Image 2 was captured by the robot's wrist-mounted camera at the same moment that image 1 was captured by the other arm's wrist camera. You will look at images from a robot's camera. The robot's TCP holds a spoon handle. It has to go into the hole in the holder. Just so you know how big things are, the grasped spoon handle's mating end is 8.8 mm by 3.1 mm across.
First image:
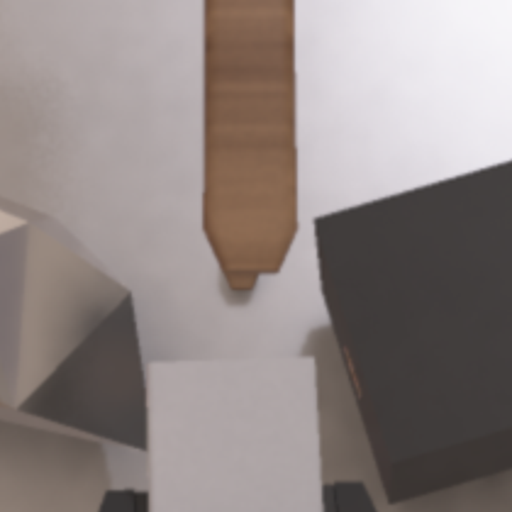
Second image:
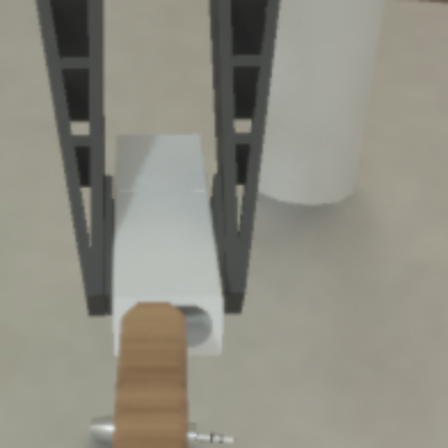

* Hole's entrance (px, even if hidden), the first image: [230, 371]
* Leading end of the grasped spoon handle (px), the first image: [250, 271]
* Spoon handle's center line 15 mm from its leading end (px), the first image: [249, 118]
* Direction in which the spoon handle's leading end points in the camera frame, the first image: [0.00, 0.96, -0.28]
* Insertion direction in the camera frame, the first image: [0.03, 0.95, -0.30]
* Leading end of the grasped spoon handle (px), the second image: [153, 307]
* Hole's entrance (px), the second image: [168, 326]
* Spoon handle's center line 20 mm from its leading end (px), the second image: [151, 384]
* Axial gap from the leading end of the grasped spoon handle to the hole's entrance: 7.6 mm
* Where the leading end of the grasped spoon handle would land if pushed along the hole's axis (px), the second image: [152, 281]
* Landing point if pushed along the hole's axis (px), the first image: [254, 352]
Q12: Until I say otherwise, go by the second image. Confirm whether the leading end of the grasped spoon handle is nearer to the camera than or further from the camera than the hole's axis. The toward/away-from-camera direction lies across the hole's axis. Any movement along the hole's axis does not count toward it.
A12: Nearer
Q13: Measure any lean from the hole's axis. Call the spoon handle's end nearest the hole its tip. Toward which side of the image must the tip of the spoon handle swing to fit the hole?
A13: Left
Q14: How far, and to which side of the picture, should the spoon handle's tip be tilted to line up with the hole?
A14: 1.8° to the left
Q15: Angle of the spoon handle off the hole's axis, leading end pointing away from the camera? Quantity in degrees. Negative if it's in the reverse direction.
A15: 1.1
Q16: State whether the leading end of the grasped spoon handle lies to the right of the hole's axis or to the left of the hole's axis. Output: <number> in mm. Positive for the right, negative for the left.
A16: -1.9
